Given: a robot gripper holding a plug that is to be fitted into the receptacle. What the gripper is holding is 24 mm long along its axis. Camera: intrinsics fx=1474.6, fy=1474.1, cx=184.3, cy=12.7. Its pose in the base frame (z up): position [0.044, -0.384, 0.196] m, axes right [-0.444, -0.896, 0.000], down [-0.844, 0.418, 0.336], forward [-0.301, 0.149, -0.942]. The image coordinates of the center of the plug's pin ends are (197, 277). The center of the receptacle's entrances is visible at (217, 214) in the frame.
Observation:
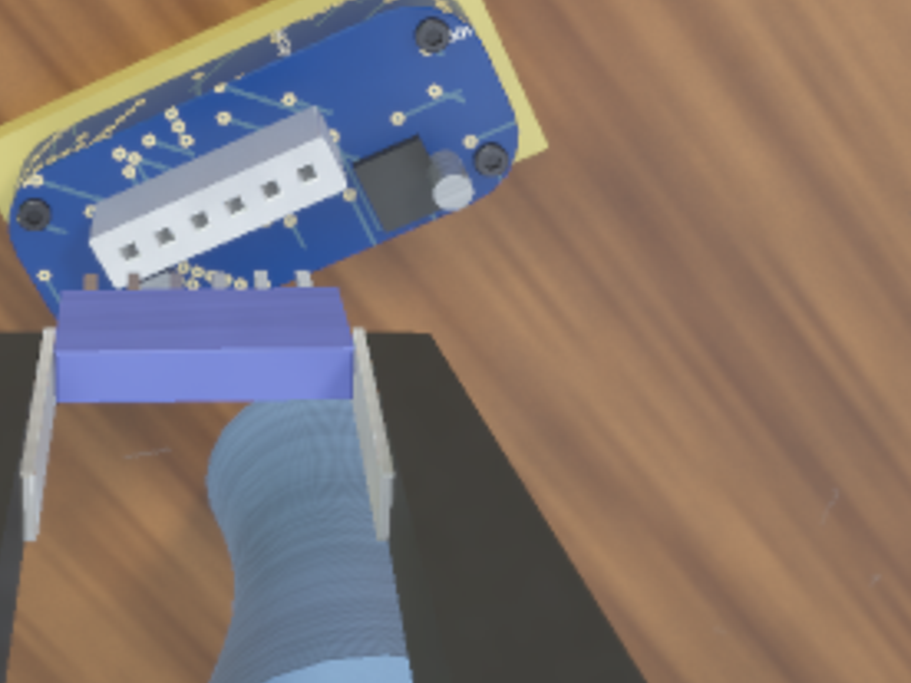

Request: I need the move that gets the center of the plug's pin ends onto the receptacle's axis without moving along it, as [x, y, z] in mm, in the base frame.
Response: [0.2, -3.1, 0.0]

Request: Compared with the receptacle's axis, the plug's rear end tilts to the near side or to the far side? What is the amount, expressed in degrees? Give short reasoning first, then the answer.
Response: Leading end at (197, 277)
20 mm back along its center line: (203, 358)
If it were straight, that would be at (198, 371)
The difference has a component of 12.6 px to the near side
At about 8.0 px/mm, that's 12.6 / 8.0 = 1.6 mm
Its rear end leans asin(1.6 / 20) = 5° that way, so its leading end points to the far side
=> 5° to the near side

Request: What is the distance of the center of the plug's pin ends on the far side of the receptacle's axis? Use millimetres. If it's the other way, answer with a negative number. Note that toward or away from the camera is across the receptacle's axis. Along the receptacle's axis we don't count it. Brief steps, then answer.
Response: Leading end at (197, 277), receptacle at (217, 214)
Gap along the axis ≈ 13.6 mm
Pushed straight in, it lands at (196, 224)
Its miss has a component of 10.0 px to the far side
Scale that way ≈ 6.93 px/mm
Offset = 10.0 / 6.93 = 1.4 mm
=> 1.4

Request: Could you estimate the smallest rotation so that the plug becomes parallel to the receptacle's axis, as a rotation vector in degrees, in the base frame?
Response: [-3, -3, 0]

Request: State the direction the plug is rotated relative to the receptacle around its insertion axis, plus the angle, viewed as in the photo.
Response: clockwise, 26°

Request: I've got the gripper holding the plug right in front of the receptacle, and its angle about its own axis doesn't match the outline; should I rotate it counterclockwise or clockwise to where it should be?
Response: Rotate it 26° counterclockwise.

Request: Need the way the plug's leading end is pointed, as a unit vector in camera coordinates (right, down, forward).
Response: [-0.03, -0.26, 0.97]

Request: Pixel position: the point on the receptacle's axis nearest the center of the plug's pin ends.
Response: (219, 266)
